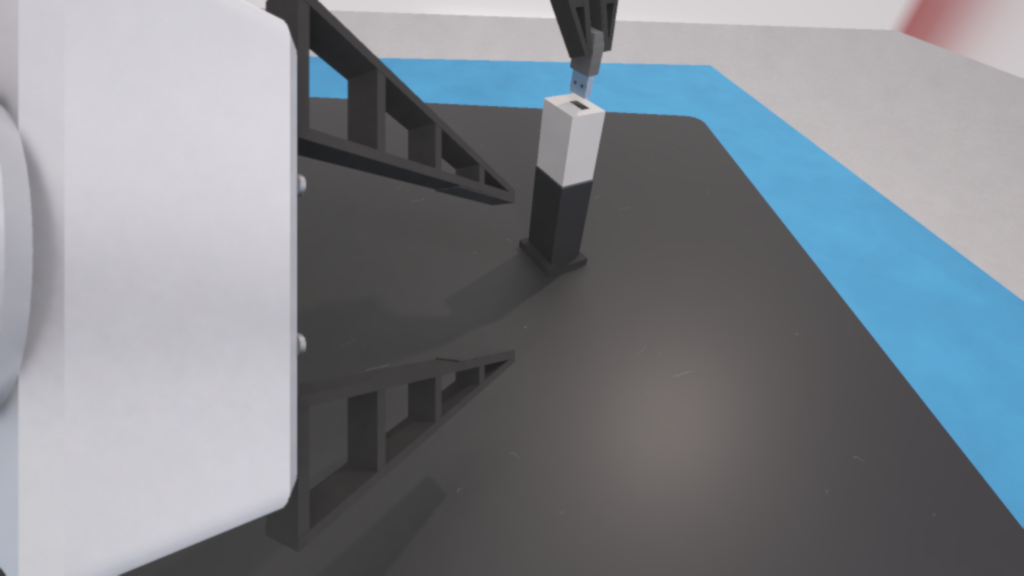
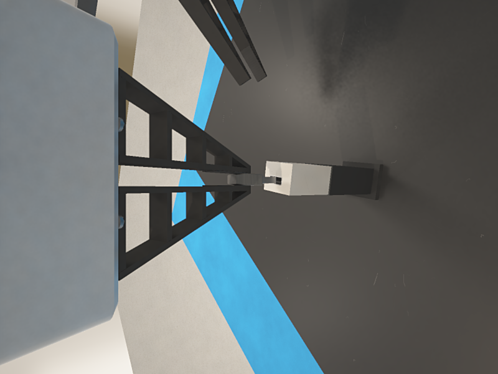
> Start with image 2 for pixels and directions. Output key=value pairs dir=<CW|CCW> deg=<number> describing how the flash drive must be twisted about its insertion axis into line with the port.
dir=CW deg=8
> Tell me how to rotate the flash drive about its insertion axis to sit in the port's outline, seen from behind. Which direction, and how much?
Clockwise, 8 degrees
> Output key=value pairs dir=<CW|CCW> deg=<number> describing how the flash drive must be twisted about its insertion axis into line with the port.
dir=CW deg=8
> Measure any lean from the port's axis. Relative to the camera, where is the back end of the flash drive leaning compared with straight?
Away from the camera
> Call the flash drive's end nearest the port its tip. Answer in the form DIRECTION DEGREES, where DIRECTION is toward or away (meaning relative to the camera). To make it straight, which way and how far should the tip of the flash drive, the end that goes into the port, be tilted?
away 3
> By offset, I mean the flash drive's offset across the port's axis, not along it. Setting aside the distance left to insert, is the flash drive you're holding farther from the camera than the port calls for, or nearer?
Nearer
